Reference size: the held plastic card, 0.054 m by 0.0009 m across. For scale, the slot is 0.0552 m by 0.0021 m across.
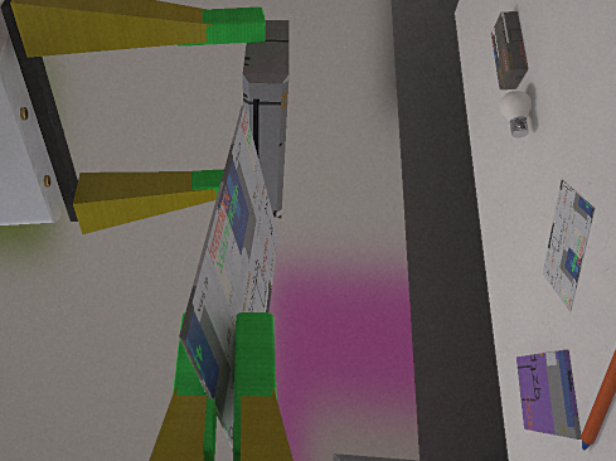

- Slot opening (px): (255,159)
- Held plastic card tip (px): (261,175)
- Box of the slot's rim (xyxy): [253, 99, 259, 210]
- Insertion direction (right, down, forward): [0.08, -0.68, 0.73]
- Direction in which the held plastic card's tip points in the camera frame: [0.15, -0.61, 0.77]
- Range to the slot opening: 20.9 cm
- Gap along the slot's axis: 23.3 mm
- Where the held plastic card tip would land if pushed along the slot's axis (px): (264,133)
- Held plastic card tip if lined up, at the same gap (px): (252,202)

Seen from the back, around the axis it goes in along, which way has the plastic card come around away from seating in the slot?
Counterclockwise

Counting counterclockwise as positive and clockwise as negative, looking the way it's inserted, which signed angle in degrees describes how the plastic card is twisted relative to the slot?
13°

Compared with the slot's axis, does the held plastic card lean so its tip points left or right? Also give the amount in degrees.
4° right

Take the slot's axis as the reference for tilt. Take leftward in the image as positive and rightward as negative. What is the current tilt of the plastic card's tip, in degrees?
-4°

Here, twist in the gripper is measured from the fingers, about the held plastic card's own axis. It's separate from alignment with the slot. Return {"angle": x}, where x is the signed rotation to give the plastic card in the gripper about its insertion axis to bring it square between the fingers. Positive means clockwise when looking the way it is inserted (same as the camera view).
{"angle": 13}

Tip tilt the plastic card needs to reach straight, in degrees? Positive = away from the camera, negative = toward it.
-4°

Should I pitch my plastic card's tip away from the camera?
No.

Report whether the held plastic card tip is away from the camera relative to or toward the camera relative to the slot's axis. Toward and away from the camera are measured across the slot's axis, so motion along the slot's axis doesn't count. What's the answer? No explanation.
Toward

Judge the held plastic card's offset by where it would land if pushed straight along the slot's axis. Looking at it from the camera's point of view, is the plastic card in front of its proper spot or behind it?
front
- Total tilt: 6°
